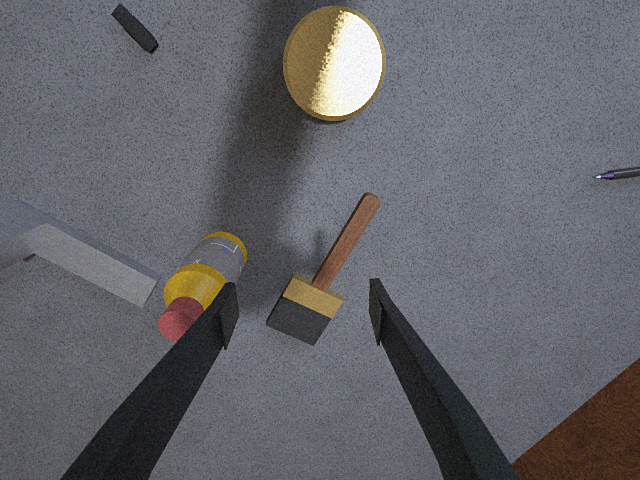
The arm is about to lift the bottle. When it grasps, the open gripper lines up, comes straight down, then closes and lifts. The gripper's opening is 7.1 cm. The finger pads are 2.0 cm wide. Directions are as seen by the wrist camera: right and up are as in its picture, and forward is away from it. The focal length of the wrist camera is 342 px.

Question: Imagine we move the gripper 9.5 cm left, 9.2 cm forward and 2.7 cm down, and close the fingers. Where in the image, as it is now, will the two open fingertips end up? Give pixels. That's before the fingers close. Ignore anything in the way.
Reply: (147, 312) and (235, 310)

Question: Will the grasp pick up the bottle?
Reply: Yes.
